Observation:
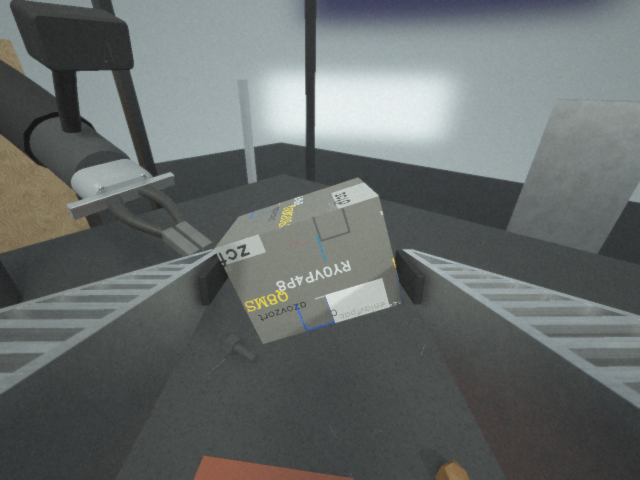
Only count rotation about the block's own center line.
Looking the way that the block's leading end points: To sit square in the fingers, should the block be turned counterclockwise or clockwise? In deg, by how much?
18.3° clockwise

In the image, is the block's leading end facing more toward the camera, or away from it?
away

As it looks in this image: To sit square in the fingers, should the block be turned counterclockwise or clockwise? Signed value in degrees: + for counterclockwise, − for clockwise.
-18.3
